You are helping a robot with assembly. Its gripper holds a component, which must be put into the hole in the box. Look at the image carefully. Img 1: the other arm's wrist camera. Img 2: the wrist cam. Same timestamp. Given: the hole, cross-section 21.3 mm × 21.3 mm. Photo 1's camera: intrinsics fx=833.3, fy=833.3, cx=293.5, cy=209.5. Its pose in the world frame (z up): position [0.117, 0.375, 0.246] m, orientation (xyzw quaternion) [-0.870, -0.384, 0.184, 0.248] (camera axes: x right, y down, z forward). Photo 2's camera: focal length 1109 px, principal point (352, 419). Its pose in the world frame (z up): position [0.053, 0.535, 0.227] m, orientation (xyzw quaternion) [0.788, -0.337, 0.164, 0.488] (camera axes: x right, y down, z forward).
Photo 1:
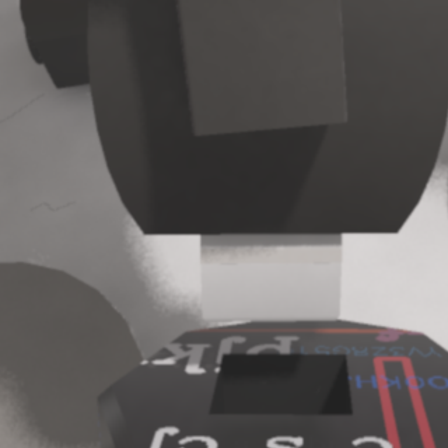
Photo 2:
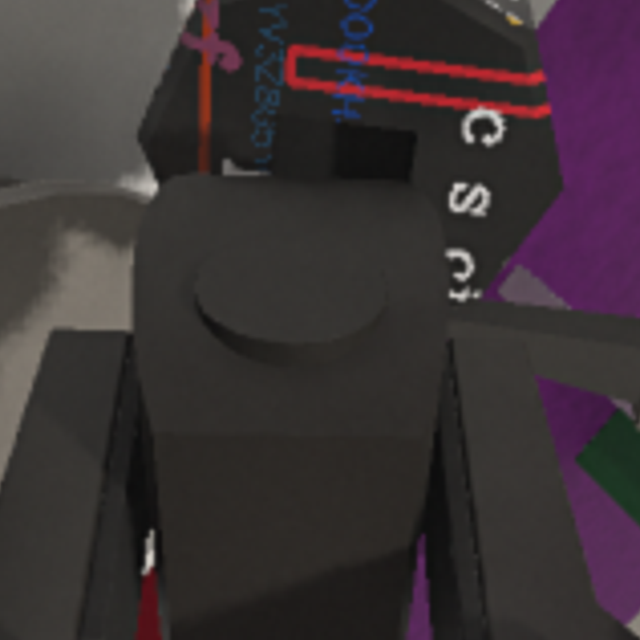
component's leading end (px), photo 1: (269, 293)
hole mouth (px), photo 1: (282, 381)
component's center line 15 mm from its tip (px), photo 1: (270, 206)
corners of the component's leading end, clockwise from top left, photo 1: (211, 270), (325, 269), (336, 320), (205, 321)
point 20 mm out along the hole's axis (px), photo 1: (282, 262)
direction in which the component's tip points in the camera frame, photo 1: [-0.01, 0.95, 0.33]
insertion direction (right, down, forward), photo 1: [0.00, 0.97, 0.26]
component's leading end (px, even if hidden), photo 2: (292, 239)
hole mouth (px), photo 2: (338, 187)
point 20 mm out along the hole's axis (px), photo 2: (331, 259)
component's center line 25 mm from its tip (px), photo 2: (290, 342)
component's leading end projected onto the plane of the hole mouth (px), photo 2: (299, 195)
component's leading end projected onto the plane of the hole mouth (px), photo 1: (270, 365)
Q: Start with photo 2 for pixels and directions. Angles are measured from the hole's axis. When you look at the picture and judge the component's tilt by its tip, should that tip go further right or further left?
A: The tip should go further right.
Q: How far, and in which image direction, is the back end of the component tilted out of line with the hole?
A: 4° to the right
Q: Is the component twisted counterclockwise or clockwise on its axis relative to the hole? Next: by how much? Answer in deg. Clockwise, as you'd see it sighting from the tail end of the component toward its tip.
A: 4° counterclockwise
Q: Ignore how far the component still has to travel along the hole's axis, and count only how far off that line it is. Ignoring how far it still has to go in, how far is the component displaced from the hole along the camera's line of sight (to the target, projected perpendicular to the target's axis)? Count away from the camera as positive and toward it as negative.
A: +2.3 mm
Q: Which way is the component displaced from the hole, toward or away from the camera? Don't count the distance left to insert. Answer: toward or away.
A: away
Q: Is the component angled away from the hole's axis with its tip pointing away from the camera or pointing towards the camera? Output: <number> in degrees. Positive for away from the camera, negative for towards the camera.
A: 1
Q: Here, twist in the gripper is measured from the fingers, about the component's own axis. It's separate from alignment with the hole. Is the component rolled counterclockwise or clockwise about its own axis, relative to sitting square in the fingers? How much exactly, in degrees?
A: 0°
